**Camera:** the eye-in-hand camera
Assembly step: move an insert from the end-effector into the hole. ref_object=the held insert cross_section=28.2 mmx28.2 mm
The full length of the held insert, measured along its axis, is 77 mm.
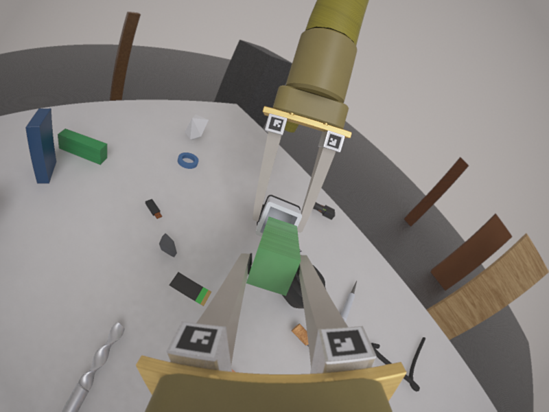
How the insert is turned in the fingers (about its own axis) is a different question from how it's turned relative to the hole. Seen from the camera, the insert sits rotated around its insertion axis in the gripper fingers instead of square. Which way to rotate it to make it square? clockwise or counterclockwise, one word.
counterclockwise

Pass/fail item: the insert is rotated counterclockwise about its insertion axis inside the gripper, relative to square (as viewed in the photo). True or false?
False

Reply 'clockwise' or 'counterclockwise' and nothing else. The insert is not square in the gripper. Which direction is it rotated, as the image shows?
clockwise

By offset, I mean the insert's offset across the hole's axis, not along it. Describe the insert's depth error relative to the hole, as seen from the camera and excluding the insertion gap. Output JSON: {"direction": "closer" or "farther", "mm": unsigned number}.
{"direction": "farther", "mm": 5.5}

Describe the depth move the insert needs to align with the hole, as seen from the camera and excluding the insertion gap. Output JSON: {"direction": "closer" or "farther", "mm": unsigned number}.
{"direction": "closer", "mm": 5.5}

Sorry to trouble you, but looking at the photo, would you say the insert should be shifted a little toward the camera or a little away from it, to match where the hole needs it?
toward

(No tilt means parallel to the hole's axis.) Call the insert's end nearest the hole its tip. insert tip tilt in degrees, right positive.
3

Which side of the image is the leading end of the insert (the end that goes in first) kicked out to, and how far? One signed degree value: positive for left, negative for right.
-3°

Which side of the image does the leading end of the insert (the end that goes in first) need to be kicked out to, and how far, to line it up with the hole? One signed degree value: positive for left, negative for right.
3°

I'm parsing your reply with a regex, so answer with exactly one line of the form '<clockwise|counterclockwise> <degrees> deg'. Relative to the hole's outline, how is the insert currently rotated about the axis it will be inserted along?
counterclockwise 4 deg

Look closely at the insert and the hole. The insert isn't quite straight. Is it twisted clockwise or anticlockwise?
anticlockwise

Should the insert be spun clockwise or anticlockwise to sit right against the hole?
clockwise
